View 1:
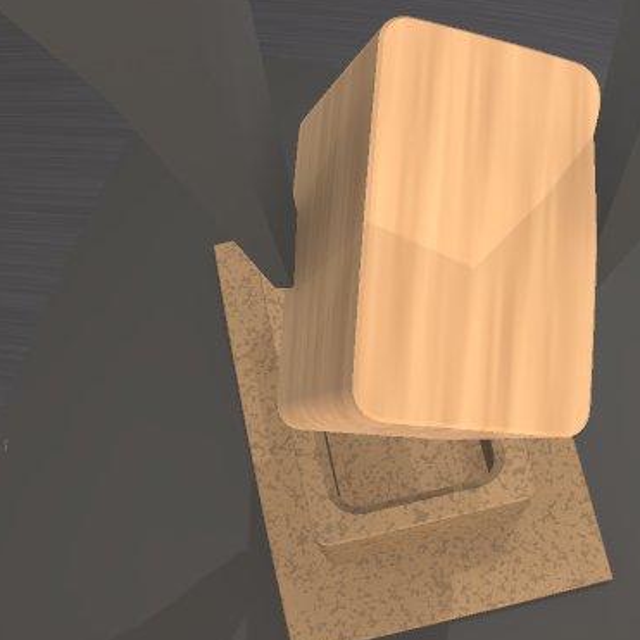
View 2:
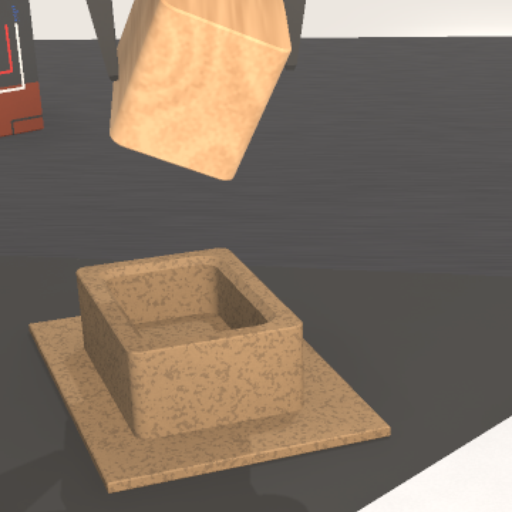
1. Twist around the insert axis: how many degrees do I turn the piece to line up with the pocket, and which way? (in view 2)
13.8°, counterclockwise
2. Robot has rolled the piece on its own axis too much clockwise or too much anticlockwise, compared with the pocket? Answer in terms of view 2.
clockwise
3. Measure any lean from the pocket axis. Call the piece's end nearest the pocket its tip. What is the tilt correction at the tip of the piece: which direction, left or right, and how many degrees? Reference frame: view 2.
Right, 23.1°
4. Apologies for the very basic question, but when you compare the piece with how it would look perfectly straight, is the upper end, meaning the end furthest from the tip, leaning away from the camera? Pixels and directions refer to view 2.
No
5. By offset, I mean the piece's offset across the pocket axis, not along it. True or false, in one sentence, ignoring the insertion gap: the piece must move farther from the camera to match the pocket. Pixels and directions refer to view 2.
True, it must move farther from the camera.
